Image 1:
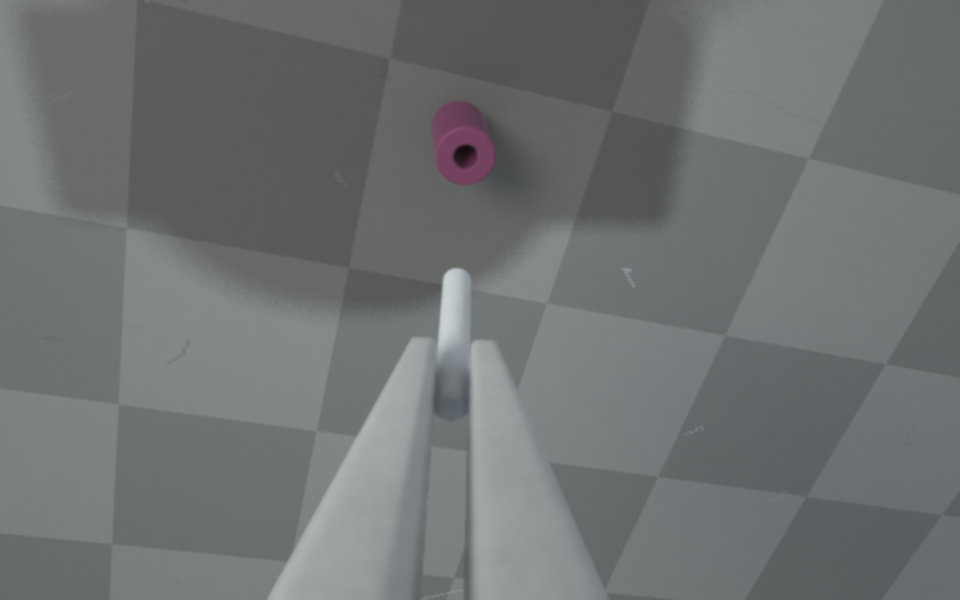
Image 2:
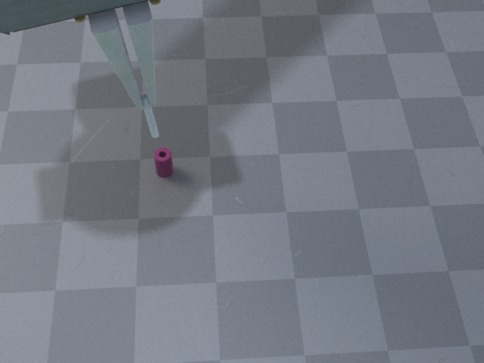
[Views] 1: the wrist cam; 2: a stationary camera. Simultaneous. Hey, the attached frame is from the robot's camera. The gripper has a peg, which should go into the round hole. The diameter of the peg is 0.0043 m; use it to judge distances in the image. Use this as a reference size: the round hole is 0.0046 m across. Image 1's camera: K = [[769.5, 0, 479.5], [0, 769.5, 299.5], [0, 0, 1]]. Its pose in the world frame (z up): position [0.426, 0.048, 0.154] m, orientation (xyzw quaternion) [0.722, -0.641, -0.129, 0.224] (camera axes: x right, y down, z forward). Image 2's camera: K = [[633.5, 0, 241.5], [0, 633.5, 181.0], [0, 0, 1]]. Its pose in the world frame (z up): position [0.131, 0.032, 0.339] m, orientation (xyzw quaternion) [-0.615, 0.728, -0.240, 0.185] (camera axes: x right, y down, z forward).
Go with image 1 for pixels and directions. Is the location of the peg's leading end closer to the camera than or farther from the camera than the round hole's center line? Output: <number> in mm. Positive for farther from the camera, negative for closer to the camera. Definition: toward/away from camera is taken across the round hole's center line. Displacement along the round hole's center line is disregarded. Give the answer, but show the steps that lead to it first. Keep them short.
Image 1: tip at (457, 279), round hole at (466, 157)
Image 2: tip at (155, 135), round hole at (162, 154)
Let g be the gap along the axis, d the offset away from image 1's camera, and s the offset to the right in image 1
s ≈ -5.6 mm
In image 1 it looks 17.7 mm out along the axis: 0.33 g + 0.94 d + 0.05 s = 17.7
In image 2 it looks 11.3 mm out along the axis: 0.62 g - 0.75 d + 0.25 s = 11.3
Solving: g = 30.6 mm, d = 8.4 mm
So: +8.4

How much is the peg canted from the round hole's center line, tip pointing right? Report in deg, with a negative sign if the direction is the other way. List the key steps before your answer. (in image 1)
Tip at (457, 279)
30 mm back along its center line: (451, 389)
If it were straight, that would be at (475, 393)
The difference has a component of 22.2 px left
At about 8.23 px/mm, that's 22.2 / 8.23 = 2.7 mm
Its tail end leans asin(2.7 / 30) = 5° that way, so its tip points right
So: +5

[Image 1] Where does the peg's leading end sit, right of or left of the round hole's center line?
Left

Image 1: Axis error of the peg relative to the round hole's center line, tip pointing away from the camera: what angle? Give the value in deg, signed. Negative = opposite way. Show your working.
Tip at (457, 279)
30 mm back along its center line: (451, 389)
If it were straight, that would be at (475, 393)
The difference has a component of 8.0 px closer to the camera
At about 6.67 px/mm, that's 8.0 / 6.67 = 1.2 mm
Its tail end leans asin(1.2 / 30) = 2° that way, so its tip points farther from the camera
So: +2

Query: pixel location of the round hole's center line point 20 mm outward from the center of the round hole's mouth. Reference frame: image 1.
(476, 197)

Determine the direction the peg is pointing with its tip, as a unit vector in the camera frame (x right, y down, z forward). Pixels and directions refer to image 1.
[-0.01, -0.47, 0.88]

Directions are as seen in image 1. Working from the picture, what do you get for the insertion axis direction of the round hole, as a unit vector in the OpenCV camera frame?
[-0.10, -0.49, 0.87]

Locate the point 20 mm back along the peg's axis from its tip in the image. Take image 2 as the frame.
(149, 113)

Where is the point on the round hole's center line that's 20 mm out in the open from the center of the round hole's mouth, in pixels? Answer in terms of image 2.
(160, 134)

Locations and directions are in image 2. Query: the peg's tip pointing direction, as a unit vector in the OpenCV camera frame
[0.07, 0.57, 0.82]

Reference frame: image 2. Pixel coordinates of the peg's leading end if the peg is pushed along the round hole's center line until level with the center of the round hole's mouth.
(159, 166)

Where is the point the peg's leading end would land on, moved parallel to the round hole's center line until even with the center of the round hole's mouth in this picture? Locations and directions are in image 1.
(445, 204)

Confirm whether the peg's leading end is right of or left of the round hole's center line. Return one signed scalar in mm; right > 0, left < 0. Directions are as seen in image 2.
-2.7

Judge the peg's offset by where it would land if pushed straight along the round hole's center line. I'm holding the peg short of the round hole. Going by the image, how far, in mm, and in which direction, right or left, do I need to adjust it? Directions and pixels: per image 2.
2.7 mm, right
